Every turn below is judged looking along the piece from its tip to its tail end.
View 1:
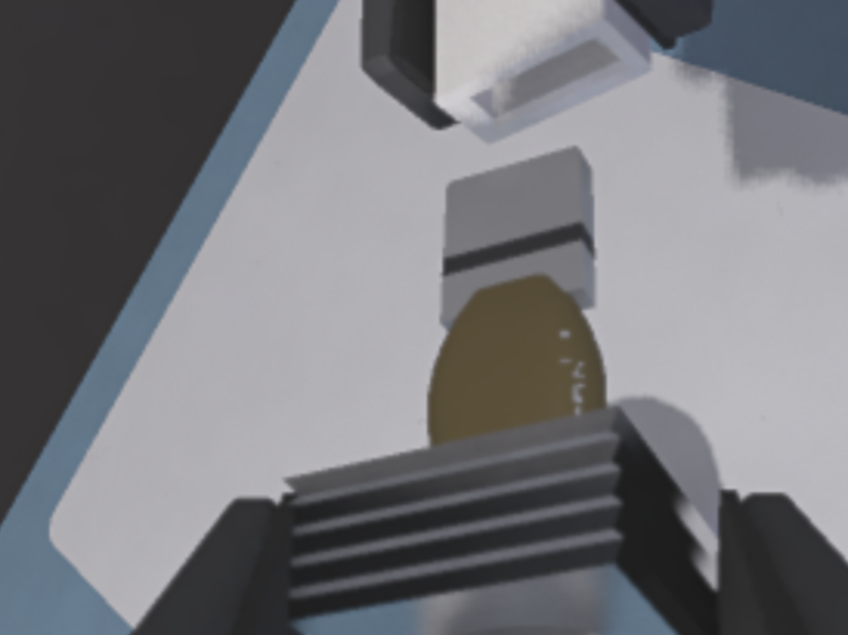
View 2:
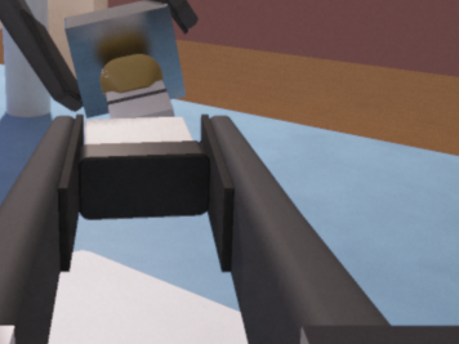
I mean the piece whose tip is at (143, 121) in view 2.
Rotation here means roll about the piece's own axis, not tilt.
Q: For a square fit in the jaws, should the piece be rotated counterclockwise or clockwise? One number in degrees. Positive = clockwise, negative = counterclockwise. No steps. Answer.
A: -25
